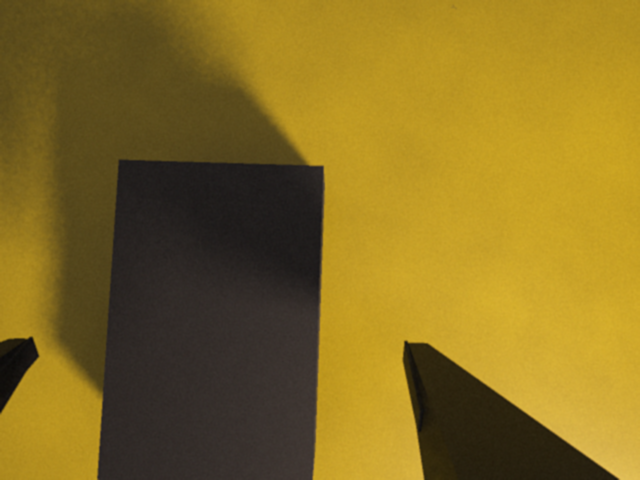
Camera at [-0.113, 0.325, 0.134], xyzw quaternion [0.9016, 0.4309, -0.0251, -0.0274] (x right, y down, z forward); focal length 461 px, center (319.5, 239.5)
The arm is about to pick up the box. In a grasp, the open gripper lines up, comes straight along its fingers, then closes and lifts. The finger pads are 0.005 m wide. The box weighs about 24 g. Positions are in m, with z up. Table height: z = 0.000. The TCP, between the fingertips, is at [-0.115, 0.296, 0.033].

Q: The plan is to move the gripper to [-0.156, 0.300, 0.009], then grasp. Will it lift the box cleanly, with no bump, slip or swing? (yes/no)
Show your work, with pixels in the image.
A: Open fingertips: [18, 207] and [305, 208]
Their height above the table: 0.009 m
Way in: a finger hits the box at [303, 249].
Answer: no
